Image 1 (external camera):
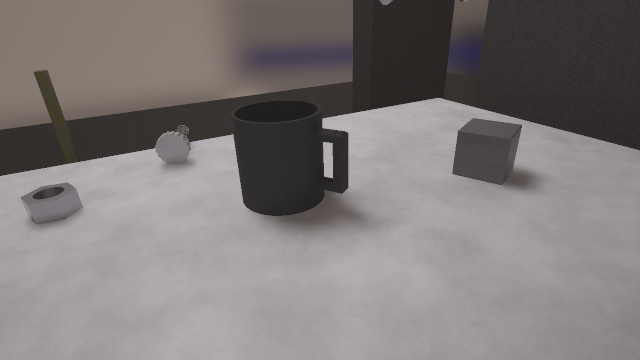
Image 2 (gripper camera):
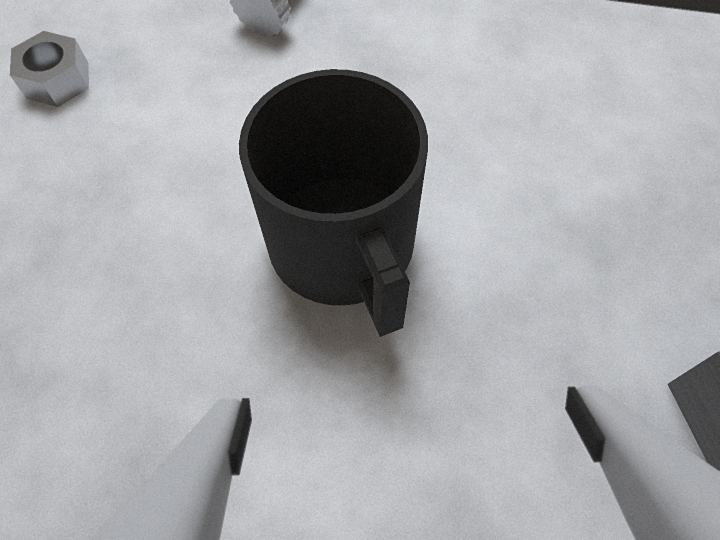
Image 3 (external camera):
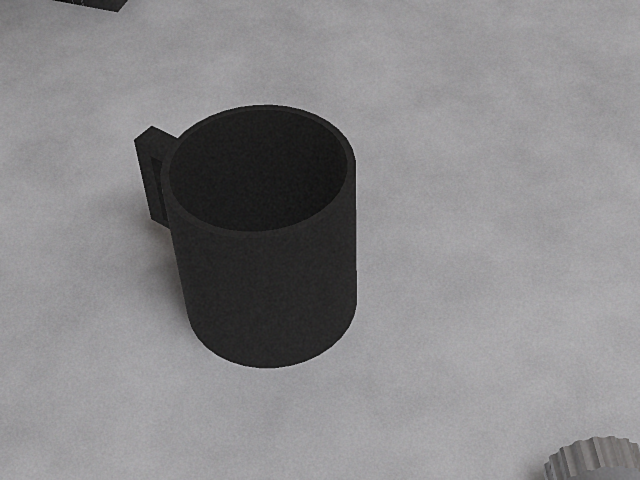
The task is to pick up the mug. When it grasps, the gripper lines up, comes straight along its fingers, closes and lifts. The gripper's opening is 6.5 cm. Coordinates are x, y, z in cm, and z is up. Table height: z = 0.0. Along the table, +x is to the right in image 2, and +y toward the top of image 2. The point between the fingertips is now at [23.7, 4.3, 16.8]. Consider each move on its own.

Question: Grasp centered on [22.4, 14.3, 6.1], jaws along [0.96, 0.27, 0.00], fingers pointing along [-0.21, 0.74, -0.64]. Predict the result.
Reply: It's held firmly, and lifts cleanly.

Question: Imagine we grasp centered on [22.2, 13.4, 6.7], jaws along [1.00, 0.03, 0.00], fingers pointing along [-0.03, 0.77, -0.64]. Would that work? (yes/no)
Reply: yes

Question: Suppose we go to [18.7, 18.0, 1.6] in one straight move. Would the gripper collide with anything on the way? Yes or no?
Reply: Yes
